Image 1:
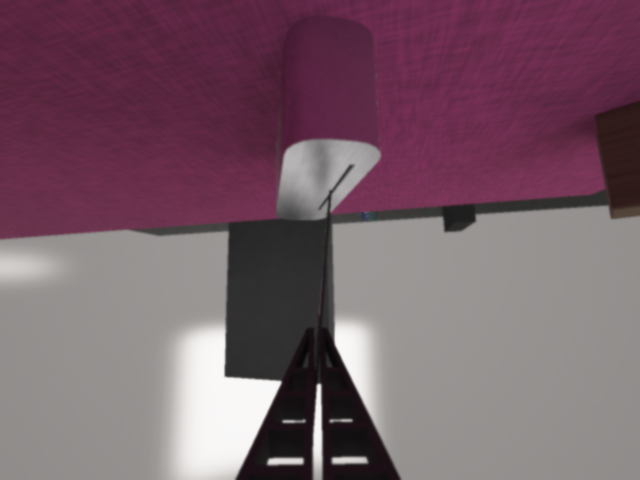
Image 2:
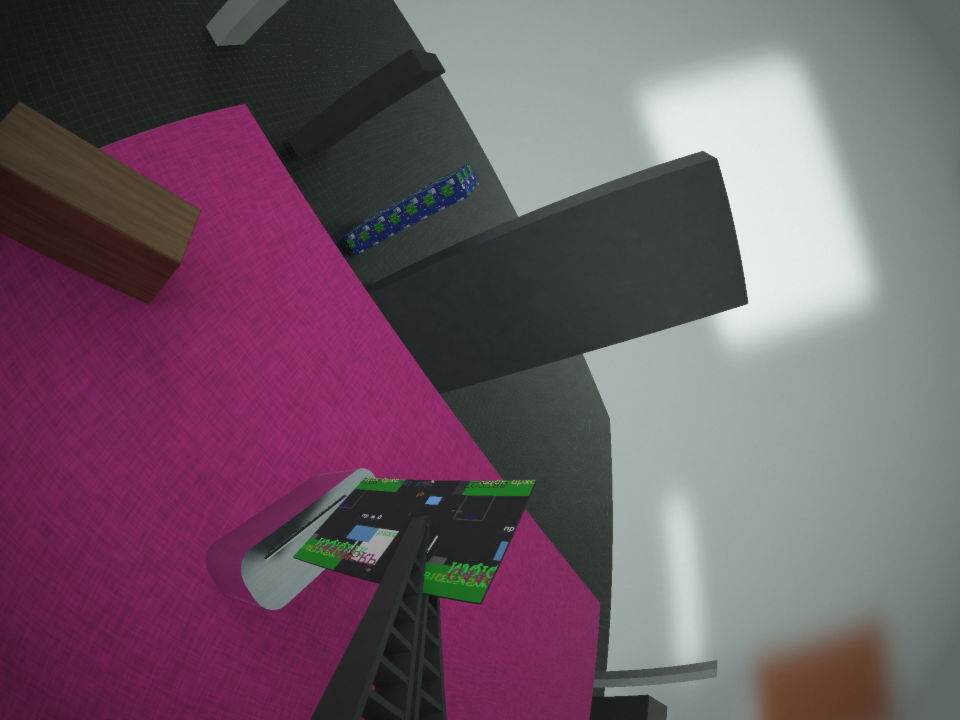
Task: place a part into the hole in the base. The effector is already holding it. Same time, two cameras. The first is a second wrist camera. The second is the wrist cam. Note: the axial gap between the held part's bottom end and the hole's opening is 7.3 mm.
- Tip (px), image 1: (327, 215)
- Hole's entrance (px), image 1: (332, 192)
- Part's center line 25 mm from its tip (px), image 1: (323, 272)
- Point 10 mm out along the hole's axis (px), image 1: (332, 216)
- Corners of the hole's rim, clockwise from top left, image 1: (349, 166), (353, 166), (321, 209), (318, 209)
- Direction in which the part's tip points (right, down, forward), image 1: [0.08, -0.97, 0.23]
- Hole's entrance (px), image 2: (308, 524)
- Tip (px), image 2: (331, 515)
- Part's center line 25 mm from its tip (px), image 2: (371, 521)
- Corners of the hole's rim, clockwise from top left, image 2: (266, 555), (343, 495), (344, 497), (267, 558)
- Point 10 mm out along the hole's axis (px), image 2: (322, 525)
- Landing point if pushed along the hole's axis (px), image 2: (321, 515)
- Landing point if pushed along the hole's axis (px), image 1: (327, 198)
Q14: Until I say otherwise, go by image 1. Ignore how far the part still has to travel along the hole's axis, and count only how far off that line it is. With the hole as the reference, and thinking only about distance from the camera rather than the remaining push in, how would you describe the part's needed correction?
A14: Closer to the camera
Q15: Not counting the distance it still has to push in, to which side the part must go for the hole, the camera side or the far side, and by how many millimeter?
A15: To the camera side, 8.2 mm.
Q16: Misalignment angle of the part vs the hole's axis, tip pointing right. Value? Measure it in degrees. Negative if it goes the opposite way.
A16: +5.3
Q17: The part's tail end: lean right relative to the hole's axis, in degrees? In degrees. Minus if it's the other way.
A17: -5.3
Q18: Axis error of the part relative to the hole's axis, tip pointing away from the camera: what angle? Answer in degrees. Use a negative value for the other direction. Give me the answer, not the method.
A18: +5.0
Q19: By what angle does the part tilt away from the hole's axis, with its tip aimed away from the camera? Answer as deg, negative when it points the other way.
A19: +5.0
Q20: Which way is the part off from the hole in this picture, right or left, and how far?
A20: Left, 2.1 mm
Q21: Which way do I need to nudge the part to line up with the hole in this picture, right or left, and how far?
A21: Right, 2.1 mm
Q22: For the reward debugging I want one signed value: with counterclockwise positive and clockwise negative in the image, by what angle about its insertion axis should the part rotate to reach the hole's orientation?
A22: -10.4°
